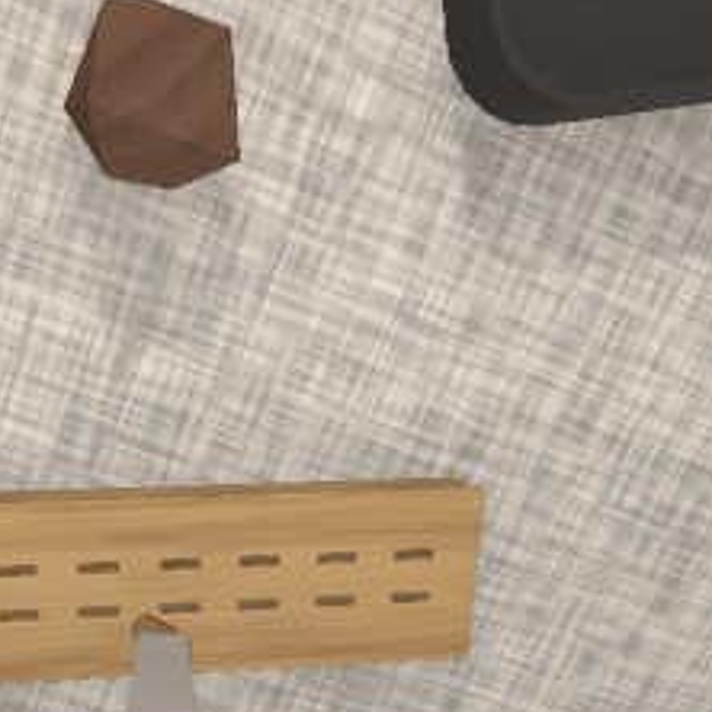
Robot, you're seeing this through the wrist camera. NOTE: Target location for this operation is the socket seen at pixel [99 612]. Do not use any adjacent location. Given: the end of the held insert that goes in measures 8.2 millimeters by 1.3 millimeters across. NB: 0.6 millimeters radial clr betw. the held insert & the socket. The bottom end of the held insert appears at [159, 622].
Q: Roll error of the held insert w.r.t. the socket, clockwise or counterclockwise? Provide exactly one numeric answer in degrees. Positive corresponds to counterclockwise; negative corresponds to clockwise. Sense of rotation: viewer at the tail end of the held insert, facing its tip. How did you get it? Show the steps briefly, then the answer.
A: Across its tip, its midline runs from [144, 614] to [174, 629]
Matched to the socket, that would run from [142, 622] to [176, 622]
So it's rolled about 28° clockwise
Answer: -28
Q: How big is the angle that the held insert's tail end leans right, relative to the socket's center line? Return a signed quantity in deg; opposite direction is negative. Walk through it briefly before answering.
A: Tip at [159, 622]
10 mm back along its center line: [161, 636]
If it were straight, that would be at [165, 638]
The difference has a component of 3.6 px left
At about 4.51 px/mm, that's 3.6 / 4.51 = 0.8 mm
Its tail end leans asin(0.8 / 10) = 5° that way, so its tip points right
Answer: -5
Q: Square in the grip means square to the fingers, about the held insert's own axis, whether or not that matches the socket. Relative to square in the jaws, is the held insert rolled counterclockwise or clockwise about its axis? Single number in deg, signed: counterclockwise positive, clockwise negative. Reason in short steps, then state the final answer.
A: Across its tip, its midline runs from [144, 614] to [174, 629]
Square in the fingers, that would run from [142, 622] to [176, 622]
So it's rolled about 28° clockwise
Answer: -28
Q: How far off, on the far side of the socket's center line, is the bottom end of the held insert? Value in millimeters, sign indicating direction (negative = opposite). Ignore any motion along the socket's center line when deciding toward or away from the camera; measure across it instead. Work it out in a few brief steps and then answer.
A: Tip at [159, 622], socket at [99, 612]
Gap along the axis ≈ 3.1 mm
Pushed straight in, it lands at [157, 617]
Its miss has a component of 20.5 px away from the camera
Scale that way ≈ 3.97 px/mm
Offset = 20.5 / 3.97 = 5.2 mm
Answer: 5.2
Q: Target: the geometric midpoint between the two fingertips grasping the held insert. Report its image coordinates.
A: [162, 666]
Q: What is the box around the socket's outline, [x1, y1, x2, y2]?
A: [79, 607, 119, 618]
